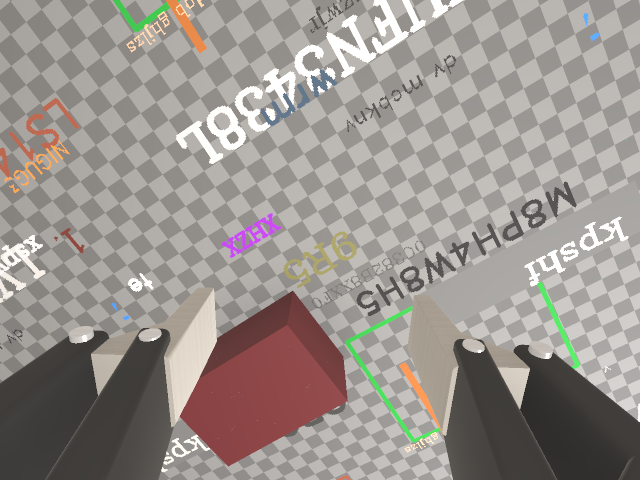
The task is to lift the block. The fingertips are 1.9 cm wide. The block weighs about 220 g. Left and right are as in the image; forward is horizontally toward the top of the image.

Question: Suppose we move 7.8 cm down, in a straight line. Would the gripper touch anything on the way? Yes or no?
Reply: No
